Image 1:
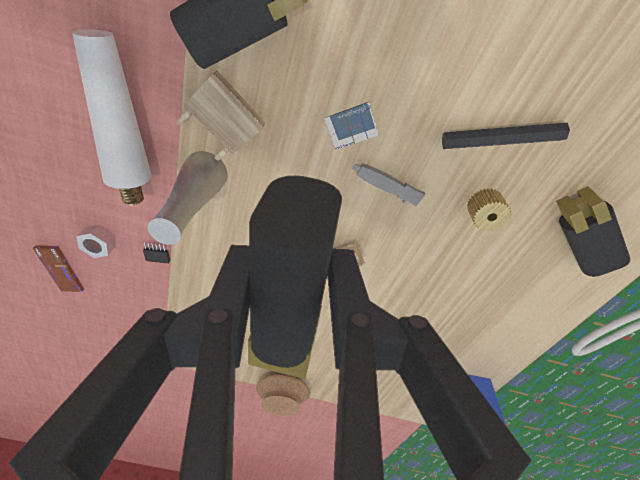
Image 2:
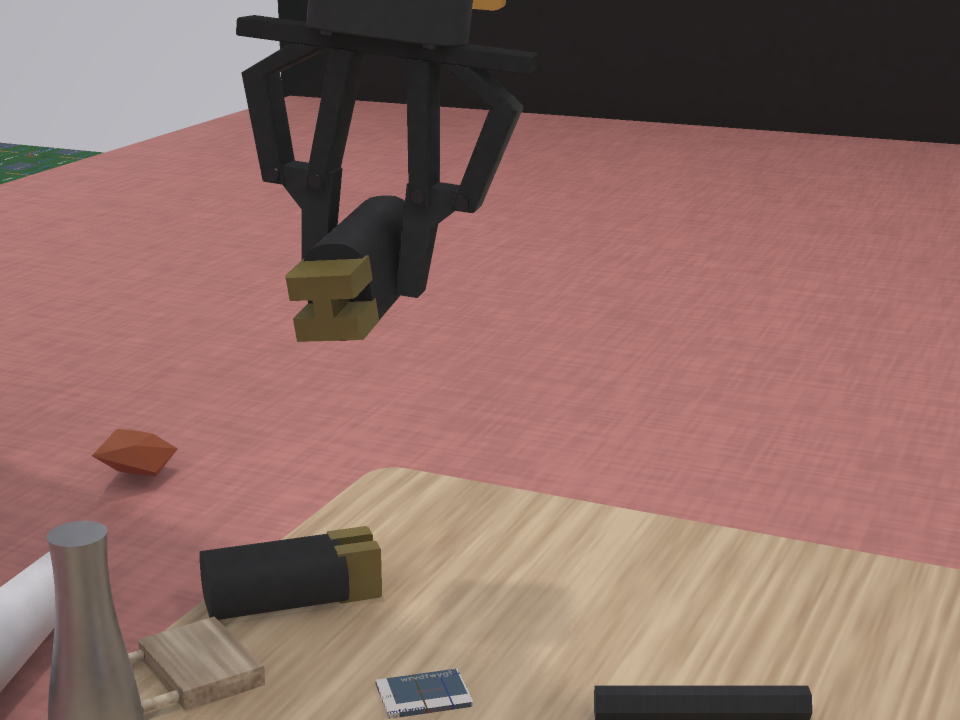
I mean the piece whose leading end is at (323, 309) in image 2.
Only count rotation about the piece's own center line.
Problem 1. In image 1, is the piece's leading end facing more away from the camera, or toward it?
Away

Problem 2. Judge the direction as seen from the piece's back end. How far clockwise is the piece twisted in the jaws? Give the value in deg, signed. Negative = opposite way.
13

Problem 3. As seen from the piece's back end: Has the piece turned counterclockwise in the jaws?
No

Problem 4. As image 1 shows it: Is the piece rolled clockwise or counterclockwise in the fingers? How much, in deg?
Clockwise, 13°
